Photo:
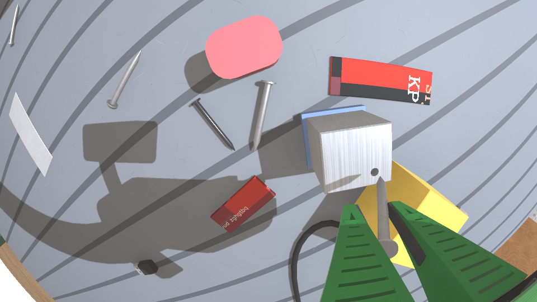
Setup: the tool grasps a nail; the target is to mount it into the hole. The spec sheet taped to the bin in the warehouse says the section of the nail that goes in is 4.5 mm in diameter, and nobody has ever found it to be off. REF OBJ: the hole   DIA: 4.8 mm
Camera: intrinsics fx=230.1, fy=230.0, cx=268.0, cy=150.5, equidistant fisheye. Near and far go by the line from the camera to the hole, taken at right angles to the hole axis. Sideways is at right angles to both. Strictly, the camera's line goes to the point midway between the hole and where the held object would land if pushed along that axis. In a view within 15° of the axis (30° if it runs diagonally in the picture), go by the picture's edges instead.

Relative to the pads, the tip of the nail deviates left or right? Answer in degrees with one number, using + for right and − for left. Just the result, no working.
21.1
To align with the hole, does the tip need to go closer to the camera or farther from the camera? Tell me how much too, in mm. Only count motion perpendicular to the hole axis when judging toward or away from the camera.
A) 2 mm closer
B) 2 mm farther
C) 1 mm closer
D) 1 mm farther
B
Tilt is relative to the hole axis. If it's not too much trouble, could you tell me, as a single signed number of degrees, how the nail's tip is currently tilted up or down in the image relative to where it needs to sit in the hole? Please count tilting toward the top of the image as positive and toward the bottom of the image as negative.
+19.6°
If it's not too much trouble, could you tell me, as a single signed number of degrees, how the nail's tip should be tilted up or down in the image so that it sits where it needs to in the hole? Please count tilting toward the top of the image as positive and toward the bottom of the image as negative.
-19.6°
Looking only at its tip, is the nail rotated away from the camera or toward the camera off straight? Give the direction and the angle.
Away from the camera, 11.4°
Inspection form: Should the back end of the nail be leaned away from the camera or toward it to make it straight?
The back end should be leaned 11.4° away from the camera.
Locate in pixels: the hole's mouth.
(374, 172)
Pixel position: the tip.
(380, 176)
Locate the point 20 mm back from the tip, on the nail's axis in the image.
(382, 201)
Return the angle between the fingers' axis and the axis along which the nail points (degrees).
21.3
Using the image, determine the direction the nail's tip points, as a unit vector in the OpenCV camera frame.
[0.36, -0.42, 0.83]
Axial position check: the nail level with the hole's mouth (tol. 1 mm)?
no
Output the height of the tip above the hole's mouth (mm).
10
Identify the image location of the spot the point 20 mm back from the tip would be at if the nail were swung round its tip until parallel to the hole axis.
(399, 195)
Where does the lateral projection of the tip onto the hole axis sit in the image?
(382, 179)
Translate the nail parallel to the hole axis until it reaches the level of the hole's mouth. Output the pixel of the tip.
(372, 169)
